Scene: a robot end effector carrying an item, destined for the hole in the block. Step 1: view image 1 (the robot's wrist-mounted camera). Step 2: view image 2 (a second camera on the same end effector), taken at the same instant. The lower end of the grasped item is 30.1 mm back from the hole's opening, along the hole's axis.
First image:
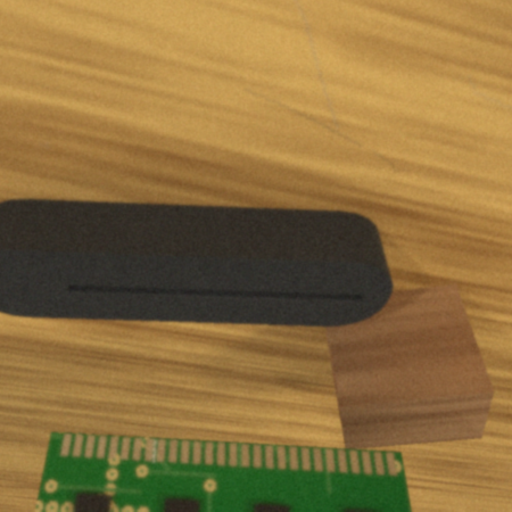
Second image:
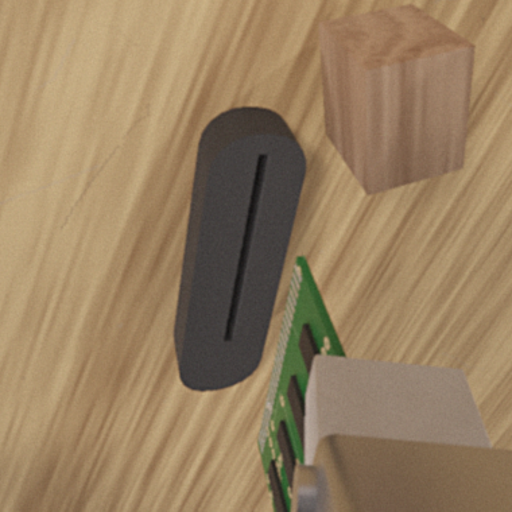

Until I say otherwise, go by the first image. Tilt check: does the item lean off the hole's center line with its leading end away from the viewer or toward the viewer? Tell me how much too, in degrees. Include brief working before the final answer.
If it were straight, the item would be seen about 68° from end-on
It's seen about 68° from end-on
Its back end leans 68 - 68 = 0°
Answer: 0°
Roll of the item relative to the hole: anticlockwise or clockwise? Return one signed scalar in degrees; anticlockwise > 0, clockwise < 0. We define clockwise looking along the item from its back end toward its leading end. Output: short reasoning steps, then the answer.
Across its leading end, its midline runs from (57, 433) to (394, 452)
Matched to the hole, that would run from (56, 429) to (391, 456)
So it's rolled about 3° anticlockwise
Answer: 3
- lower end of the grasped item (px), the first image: (224, 442)
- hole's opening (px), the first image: (217, 293)
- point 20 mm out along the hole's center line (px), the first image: (221, 387)
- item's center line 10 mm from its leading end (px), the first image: (223, 505)
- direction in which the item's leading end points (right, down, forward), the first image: [0.06, -0.72, 0.69]
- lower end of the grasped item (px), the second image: (277, 359)
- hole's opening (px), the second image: (244, 257)
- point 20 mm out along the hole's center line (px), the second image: (265, 320)
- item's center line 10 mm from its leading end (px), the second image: (291, 406)
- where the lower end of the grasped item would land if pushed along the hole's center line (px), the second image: (243, 256)
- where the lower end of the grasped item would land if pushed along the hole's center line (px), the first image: (217, 293)
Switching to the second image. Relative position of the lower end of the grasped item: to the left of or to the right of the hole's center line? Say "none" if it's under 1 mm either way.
none
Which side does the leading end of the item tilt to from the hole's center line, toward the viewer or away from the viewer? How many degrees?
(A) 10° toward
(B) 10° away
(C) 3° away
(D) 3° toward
D
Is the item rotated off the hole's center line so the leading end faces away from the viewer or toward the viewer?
toward
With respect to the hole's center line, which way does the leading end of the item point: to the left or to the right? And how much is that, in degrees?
1° right
